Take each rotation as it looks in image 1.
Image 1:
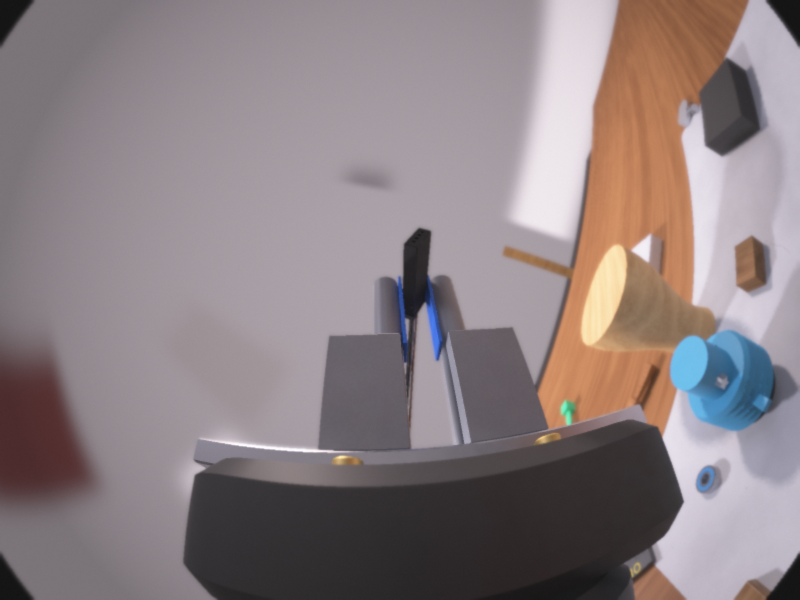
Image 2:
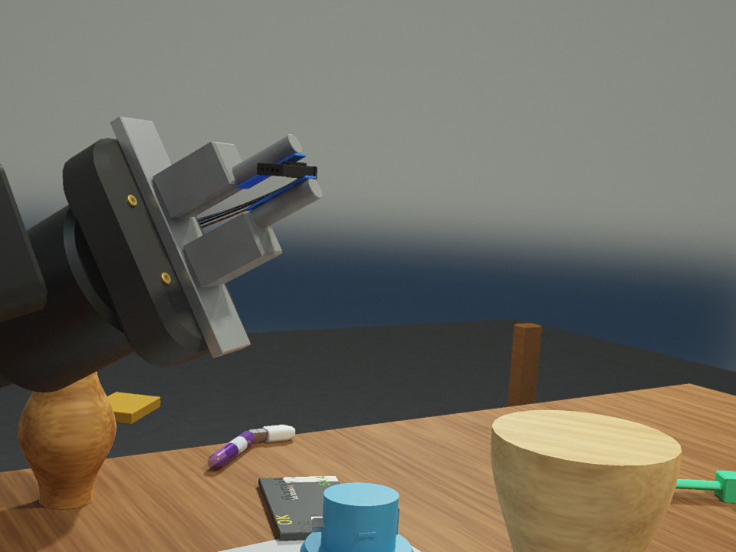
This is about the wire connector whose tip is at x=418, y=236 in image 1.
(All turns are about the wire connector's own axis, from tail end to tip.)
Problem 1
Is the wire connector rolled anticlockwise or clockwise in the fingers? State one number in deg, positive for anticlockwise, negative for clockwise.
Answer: -30.1
